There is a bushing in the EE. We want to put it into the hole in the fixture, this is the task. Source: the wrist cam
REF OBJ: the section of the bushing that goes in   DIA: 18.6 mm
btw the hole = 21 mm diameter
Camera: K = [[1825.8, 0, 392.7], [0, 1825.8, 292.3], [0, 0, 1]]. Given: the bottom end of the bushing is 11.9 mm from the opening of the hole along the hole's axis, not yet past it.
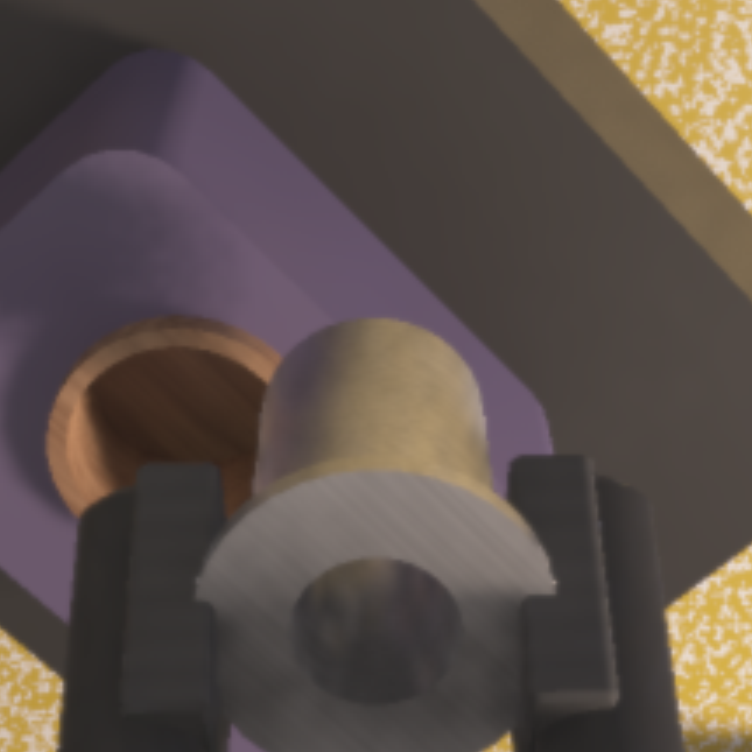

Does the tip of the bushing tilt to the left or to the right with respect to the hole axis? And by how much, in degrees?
0°
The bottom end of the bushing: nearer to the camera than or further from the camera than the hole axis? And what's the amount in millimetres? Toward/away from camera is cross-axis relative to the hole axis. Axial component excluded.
nearer, 11.0 mm
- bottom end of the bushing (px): [372, 418]
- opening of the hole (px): [181, 450]
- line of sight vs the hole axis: 29°
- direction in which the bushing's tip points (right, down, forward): [-0.02, -0.39, 0.92]
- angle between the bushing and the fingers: 28°
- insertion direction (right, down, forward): [-0.02, -0.39, 0.92]
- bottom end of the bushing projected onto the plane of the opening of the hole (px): [371, 358]
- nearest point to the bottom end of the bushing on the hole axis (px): [169, 515]
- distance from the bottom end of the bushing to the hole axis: 19.7 mm
